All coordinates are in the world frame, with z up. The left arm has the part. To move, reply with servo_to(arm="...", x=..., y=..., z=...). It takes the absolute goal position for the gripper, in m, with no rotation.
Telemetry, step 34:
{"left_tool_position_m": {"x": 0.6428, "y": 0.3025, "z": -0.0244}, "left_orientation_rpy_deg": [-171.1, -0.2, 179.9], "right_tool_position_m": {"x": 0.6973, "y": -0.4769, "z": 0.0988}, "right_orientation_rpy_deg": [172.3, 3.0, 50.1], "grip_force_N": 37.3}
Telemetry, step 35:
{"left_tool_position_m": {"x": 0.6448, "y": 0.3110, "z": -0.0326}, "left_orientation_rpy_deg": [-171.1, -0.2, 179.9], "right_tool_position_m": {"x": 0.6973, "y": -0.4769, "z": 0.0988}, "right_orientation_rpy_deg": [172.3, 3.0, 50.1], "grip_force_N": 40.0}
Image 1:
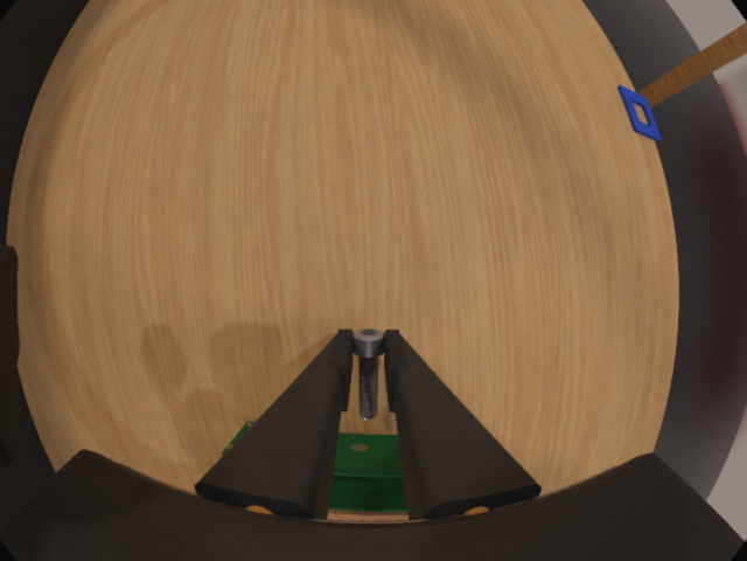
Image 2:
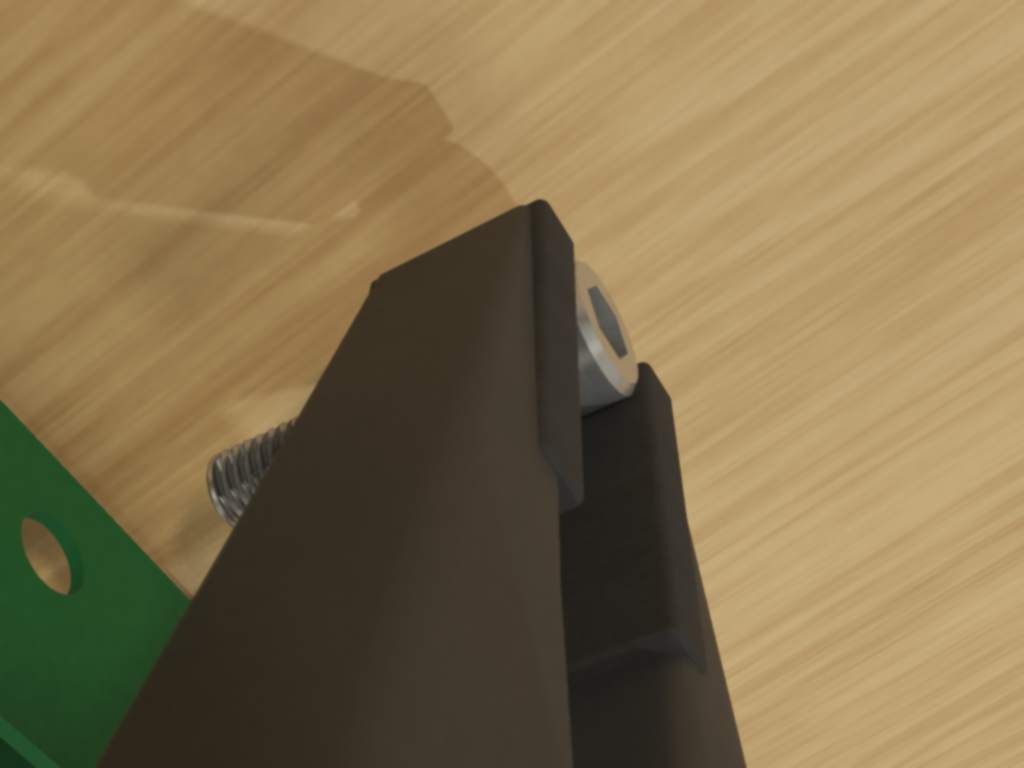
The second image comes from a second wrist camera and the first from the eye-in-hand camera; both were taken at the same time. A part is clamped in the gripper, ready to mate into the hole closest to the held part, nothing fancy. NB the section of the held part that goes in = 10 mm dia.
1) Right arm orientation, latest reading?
[172.3, 3.0, 50.1]
